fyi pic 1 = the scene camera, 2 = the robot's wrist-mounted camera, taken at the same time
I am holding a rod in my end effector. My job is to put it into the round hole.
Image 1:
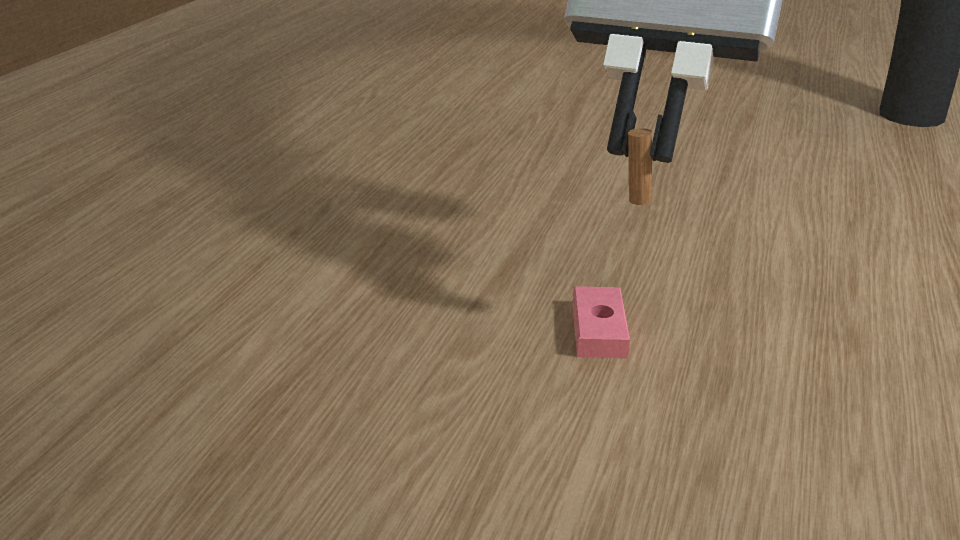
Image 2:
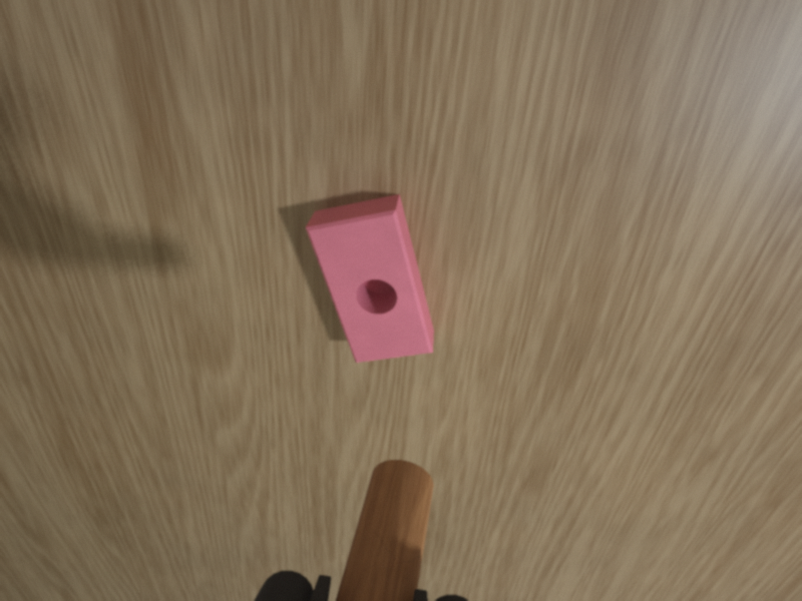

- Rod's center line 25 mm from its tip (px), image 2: [377, 593]
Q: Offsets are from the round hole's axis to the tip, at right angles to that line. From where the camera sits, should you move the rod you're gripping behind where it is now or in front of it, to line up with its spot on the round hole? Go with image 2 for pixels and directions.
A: Behind
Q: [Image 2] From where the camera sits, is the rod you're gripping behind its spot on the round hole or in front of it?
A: In front
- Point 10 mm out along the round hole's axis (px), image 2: [373, 311]
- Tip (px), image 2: [402, 480]
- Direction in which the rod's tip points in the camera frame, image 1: [0.09, 0.87, 0.48]
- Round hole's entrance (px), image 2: [376, 297]
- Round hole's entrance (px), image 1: [602, 311]
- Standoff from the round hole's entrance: 84.3 mm
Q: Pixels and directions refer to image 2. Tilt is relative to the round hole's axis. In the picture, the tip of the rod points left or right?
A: right
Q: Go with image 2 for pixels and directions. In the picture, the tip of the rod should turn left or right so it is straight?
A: left
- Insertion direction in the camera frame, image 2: [0.09, -0.54, 0.84]
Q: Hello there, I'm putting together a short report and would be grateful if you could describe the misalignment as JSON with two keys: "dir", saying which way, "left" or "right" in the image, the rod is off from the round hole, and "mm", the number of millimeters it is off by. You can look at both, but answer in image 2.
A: {"dir": "right", "mm": 16.0}
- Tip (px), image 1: [640, 200]
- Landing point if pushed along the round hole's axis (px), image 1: [628, 311]
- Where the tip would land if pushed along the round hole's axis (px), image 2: [421, 288]
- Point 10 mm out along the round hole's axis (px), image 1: [603, 299]
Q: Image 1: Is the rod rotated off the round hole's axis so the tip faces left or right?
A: Right
